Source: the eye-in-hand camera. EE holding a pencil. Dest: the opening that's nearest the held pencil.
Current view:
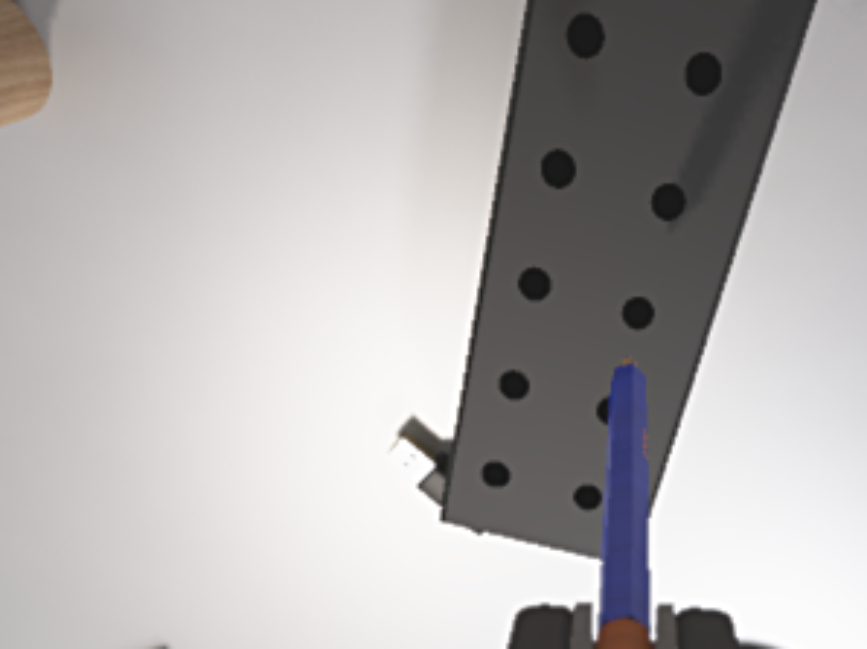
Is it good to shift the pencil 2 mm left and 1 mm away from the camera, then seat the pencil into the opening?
No. That move goes the wrong way. Swing the pencil's back end 3 degrees away from the camera, pivoting on its leading end. Shift the pencil 2 mm right and 1 mm away from the camera. Then slide it straight in.

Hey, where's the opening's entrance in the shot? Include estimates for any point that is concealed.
(638, 313)

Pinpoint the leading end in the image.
(628, 357)

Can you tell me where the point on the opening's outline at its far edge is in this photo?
(637, 330)

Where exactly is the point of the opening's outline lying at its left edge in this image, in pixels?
(621, 313)

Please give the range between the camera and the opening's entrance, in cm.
24.8 cm

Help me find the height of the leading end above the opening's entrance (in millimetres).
33

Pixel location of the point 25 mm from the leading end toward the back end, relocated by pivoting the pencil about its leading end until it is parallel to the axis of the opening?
(627, 405)

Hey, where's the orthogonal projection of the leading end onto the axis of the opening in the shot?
(638, 364)

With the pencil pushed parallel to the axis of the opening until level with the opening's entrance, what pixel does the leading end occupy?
(629, 306)
